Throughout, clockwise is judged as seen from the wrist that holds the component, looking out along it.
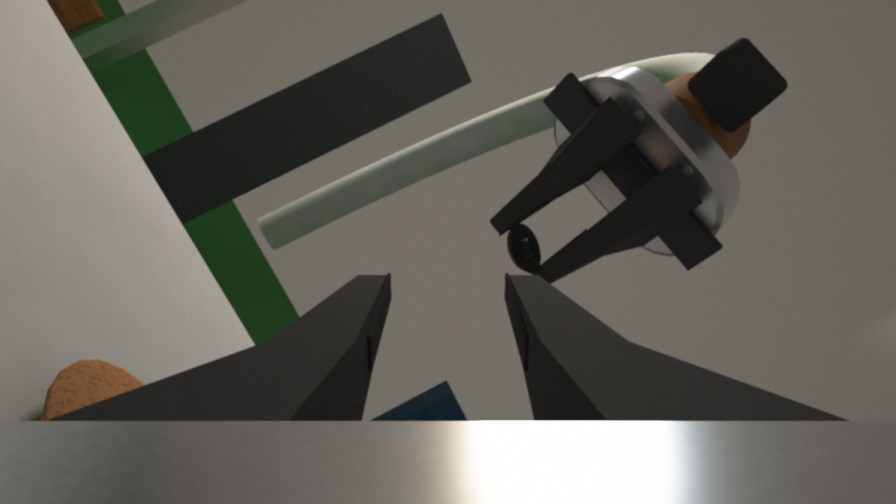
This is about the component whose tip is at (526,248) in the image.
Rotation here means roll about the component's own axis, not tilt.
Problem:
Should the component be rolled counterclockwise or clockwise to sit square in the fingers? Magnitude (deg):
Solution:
Clockwise, 21.2°
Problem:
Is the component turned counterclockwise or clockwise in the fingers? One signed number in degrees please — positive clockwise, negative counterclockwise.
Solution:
-21.2
